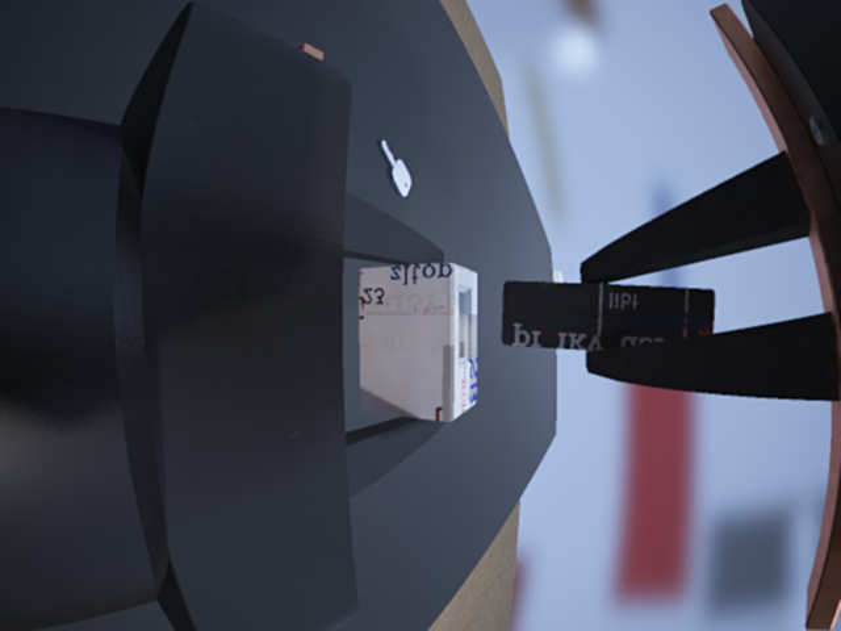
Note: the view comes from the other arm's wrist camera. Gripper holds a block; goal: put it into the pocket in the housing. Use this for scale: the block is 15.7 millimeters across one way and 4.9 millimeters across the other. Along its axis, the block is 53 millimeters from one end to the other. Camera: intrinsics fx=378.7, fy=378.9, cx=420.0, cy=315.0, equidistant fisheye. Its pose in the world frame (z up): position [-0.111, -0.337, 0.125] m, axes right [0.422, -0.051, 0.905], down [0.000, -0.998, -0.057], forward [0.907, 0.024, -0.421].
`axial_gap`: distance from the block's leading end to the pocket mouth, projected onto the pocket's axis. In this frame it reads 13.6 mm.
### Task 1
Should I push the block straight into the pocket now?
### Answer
No. Swing the block's rear end 2.7 deg toward the top of the picture, pivoting on its tip. Roll it 2.5 deg clockwise, as seen from its rear end. Move the block 3 mm toward the bottom of the picture and 10 mm away from the viewer. Then push it straight in.
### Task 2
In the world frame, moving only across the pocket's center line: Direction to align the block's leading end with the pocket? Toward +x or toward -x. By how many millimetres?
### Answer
10 mm +x
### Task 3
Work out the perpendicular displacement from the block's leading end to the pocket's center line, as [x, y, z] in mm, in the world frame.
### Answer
[10.3, -3.6, -0.1]
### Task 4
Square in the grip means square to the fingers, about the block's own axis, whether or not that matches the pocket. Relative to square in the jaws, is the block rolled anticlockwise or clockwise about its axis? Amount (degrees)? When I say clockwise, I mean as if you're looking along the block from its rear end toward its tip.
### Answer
14.3 deg anticlockwise
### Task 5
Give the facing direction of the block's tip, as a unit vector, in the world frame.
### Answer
[0.01, 0.10, -0.99]
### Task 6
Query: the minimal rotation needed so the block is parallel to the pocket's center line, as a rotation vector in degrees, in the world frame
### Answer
[-3, 0, 0]
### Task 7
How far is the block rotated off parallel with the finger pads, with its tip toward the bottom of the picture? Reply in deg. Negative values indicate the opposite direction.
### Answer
-6.7
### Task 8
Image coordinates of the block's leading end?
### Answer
(503, 312)
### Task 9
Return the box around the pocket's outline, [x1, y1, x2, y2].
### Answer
[460, 290, 469, 360]
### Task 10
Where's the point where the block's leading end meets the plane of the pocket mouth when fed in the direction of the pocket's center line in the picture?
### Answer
(452, 312)
